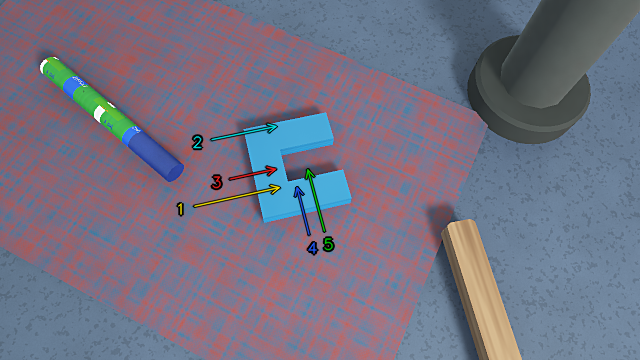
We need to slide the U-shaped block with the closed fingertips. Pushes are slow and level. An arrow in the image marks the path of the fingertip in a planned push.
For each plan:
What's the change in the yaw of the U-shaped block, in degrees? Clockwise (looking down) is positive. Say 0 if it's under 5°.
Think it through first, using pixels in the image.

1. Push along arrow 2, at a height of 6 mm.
Center of mass: (291, 166)
Path: (211, 139) to (276, 126)
Looking along the push, its line passes 35 mm left of the center of mass.
Pushing on the left turns it clockwise.
Answer: 28
